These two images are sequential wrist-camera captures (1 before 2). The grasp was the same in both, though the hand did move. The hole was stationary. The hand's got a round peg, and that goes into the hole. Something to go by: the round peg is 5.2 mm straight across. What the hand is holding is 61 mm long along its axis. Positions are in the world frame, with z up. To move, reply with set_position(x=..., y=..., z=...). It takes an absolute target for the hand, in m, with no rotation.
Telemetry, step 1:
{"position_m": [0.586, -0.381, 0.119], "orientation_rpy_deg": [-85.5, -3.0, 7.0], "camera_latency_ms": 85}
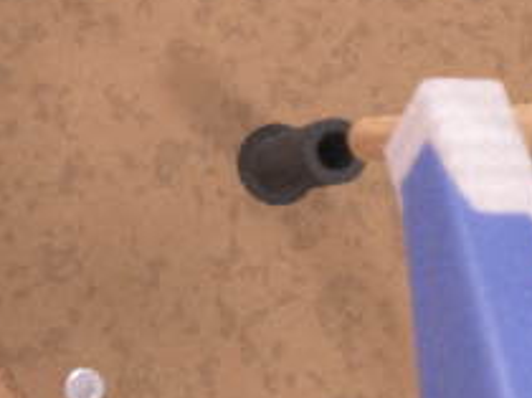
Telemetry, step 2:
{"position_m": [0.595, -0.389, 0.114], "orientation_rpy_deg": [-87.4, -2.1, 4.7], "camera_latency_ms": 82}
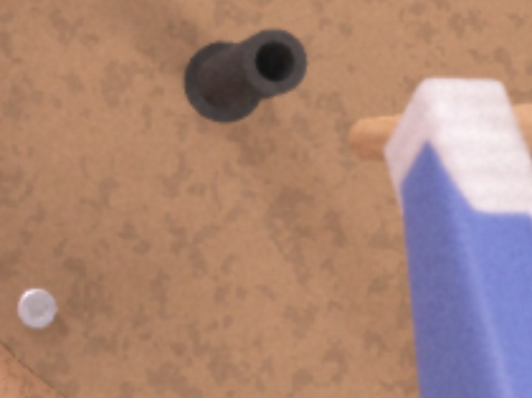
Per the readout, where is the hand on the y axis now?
-0.389
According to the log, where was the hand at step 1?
[0.586, -0.381, 0.119]
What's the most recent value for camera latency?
82 ms
